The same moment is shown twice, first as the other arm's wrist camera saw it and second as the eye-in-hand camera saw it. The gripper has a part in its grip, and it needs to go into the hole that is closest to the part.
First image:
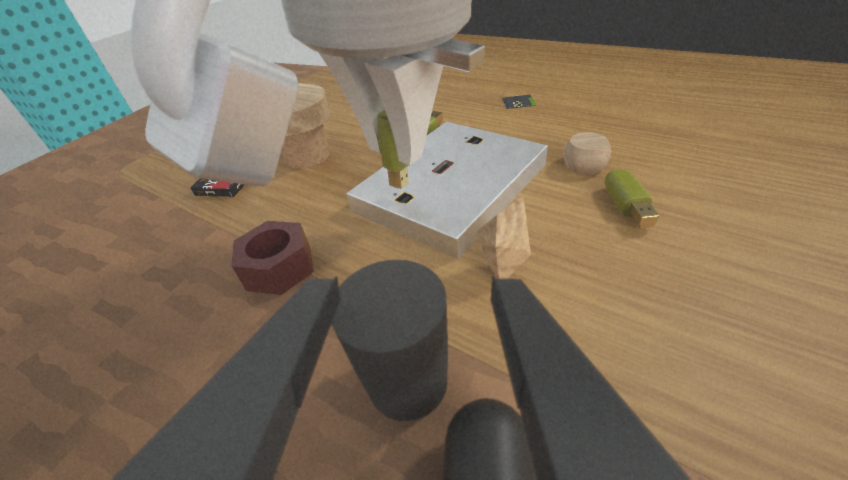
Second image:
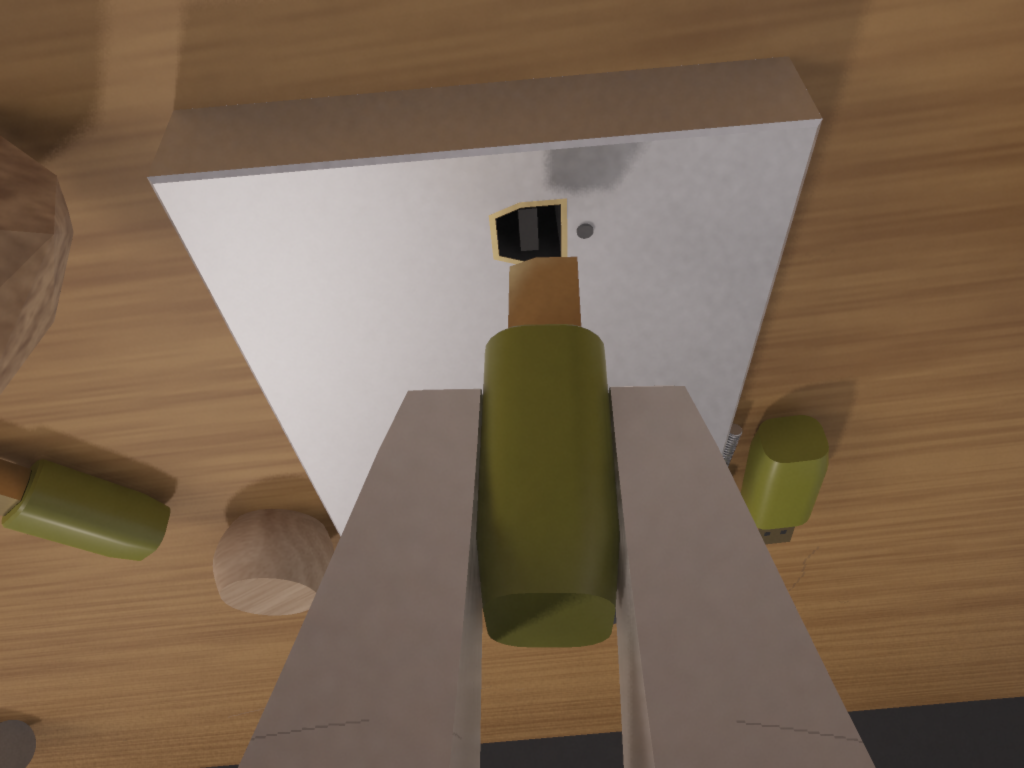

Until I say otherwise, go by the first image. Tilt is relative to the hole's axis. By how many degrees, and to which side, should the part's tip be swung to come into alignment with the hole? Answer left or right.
3 degrees, right

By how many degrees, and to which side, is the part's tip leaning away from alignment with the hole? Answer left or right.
3 degrees, left

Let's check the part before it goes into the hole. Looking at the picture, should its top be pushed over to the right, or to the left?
Left

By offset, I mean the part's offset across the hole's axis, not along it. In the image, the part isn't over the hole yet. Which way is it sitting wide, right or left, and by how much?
Left, 1.3 mm

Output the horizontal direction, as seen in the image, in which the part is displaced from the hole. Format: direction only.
left

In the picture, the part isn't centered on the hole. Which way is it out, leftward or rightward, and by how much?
Leftward, 1.3 mm

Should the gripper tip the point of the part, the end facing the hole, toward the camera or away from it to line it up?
Toward the camera

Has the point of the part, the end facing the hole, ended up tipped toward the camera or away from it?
Away from it
